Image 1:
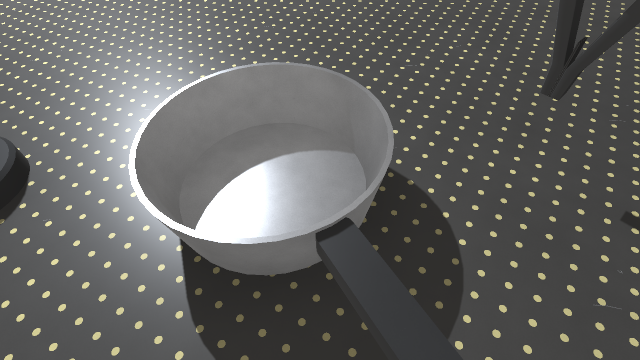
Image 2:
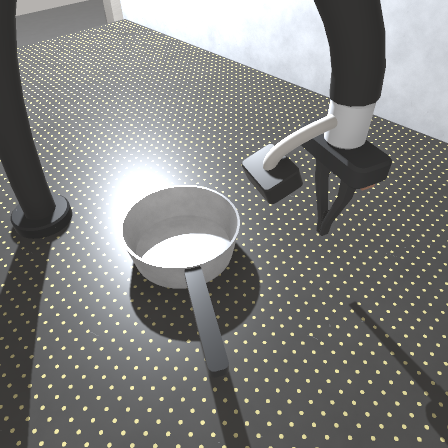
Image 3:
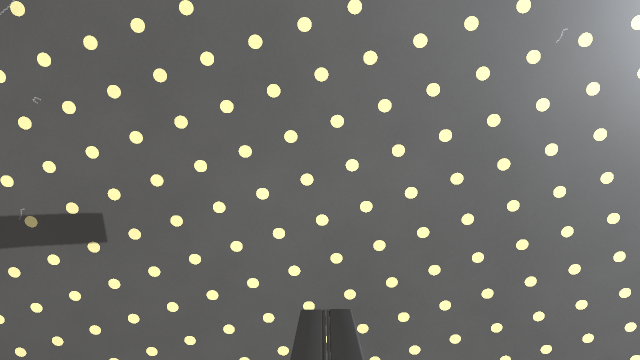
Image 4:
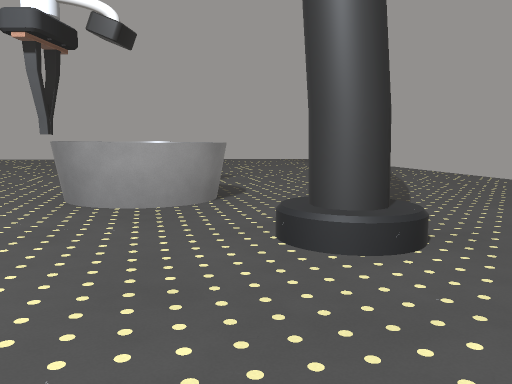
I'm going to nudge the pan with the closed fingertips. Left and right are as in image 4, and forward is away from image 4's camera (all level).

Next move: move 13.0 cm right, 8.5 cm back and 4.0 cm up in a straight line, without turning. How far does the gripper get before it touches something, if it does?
All the way
